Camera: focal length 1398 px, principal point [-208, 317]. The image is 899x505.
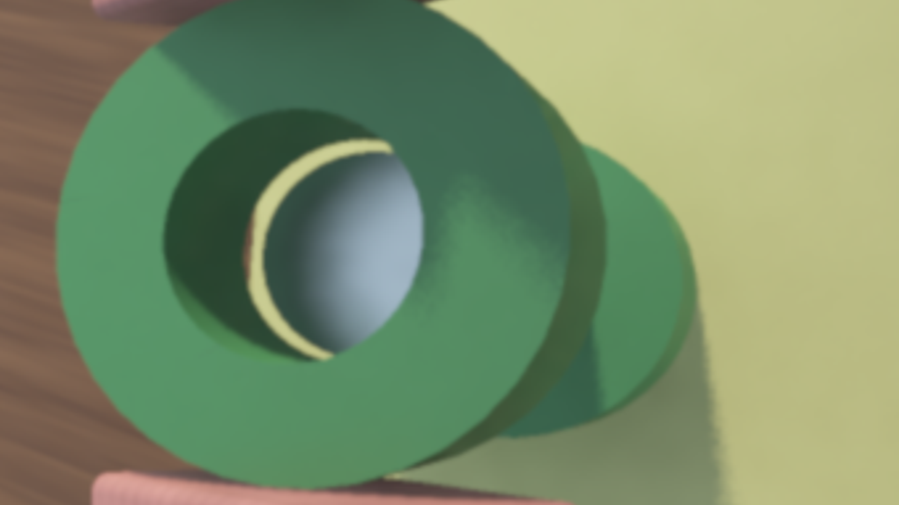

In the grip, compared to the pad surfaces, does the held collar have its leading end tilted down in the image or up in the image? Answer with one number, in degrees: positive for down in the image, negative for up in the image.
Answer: 1
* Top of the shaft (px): [366, 255]
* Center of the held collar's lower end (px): [355, 252]
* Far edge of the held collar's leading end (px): [153, 209]
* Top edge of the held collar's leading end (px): [413, 34]
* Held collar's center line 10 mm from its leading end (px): [312, 242]
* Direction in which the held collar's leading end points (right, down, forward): [0.60, 0.03, 0.80]
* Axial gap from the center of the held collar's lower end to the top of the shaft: 3.6 mm
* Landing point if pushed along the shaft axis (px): [369, 255]
